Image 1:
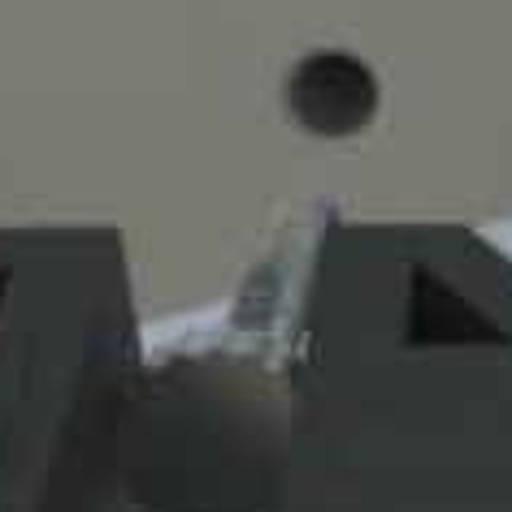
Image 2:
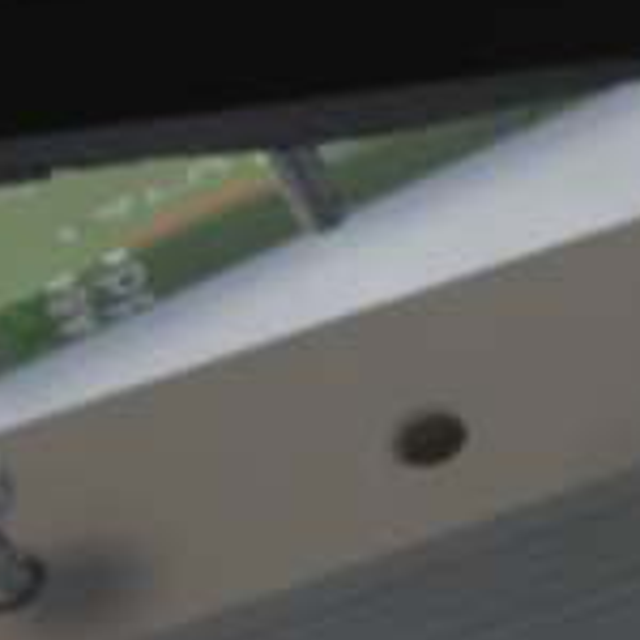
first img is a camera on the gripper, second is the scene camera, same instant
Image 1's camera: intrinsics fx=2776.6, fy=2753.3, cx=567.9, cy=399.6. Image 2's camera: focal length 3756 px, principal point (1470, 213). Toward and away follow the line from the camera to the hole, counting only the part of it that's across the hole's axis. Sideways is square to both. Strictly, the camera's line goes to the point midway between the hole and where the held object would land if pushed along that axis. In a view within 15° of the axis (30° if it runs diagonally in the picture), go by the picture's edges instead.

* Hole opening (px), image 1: (333, 96)
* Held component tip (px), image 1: (308, 219)
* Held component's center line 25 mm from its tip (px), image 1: (227, 424)
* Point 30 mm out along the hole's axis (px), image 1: (264, 238)
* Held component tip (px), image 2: (327, 217)
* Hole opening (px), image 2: (430, 435)
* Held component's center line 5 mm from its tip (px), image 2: (296, 163)
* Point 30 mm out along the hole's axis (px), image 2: (267, 107)
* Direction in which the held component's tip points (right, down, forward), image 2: [0.13, 0.64, 0.76]
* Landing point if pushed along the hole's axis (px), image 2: (441, 447)
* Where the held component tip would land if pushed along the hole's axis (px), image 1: (351, 119)

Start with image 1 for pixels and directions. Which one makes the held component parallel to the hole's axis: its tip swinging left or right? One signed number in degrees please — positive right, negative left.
-1

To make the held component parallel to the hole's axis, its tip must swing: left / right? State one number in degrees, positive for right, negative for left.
-1

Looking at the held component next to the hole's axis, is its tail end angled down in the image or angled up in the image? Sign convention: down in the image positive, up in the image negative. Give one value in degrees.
+3

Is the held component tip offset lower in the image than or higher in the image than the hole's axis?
Lower

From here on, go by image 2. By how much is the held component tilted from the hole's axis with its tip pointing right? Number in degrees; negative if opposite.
+2
